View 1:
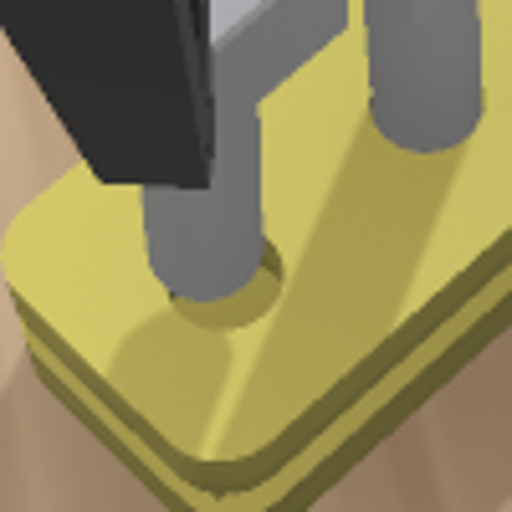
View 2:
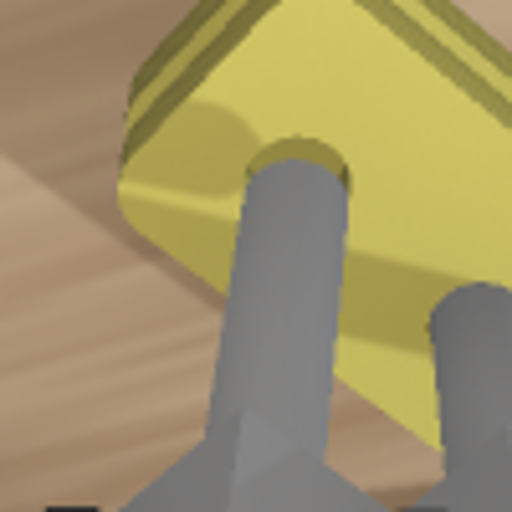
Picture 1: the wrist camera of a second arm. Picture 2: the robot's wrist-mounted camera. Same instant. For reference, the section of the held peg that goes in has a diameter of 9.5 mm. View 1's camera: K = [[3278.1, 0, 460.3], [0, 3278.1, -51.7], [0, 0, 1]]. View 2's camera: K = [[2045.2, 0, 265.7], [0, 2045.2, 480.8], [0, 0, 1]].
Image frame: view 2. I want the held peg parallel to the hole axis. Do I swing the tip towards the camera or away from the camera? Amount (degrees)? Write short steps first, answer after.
If it were straight, the held peg would be seen about 30° from end-on
It's seen about 34° from end-on
Its tail end leans 34 - 30 = 4° away from the camera, so its tip points towards the camera
=> 4° away
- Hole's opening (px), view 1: (224, 276)
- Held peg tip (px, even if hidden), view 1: (205, 253)
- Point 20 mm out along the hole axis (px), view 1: (204, 161)
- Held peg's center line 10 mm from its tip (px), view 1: (202, 205)
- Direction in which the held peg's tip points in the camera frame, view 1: [-0.04, 0.46, 0.89]
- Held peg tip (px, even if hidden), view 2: (297, 196)
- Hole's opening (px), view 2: (297, 184)
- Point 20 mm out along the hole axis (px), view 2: (298, 305)
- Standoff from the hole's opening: 4.2 mm
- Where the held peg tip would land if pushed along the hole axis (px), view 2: (296, 172)
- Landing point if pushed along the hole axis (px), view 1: (209, 276)

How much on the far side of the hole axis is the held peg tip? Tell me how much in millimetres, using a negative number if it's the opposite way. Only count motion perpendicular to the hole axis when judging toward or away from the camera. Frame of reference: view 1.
0.3
